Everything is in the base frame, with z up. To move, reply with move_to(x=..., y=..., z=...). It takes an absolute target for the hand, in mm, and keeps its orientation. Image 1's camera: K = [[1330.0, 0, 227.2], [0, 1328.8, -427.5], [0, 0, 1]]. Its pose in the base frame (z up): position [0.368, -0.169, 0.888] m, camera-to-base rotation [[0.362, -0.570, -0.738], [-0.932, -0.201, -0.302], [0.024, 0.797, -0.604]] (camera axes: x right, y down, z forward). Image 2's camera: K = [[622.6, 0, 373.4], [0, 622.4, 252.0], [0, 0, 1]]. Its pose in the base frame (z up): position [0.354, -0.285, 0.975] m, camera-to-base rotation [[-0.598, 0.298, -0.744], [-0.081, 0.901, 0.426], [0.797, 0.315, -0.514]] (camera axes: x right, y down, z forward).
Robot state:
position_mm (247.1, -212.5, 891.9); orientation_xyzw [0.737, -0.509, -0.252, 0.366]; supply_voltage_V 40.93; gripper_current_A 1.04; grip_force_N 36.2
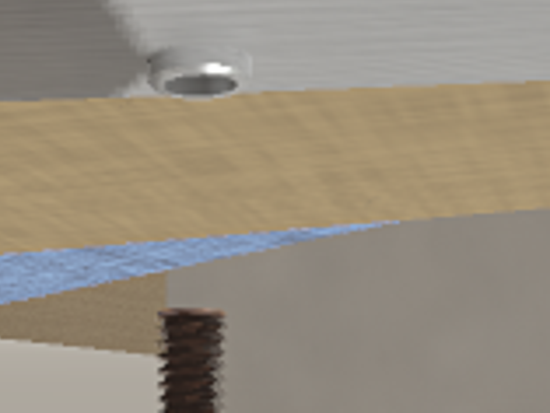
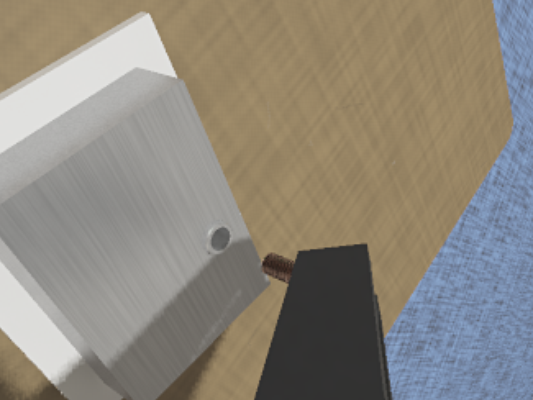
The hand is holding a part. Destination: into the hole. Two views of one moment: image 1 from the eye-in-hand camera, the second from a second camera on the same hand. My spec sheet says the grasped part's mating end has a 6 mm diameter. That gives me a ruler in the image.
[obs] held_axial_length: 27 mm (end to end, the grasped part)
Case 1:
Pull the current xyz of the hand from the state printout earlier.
(247.1, -212.5, 891.9)
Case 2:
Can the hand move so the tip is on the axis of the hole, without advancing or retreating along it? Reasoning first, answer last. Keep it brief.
Now at (247.1, -212.5, 891.9)
Move by (0.3, -0.9, 0.0)
x: 247.1 + 0.3 = 247.4
y: -212.5 - 0.9 = -213.4
z: 891.9 + 0.0 = 891.9
=> move_to(x=247.4, y=-213.4, z=891.9)
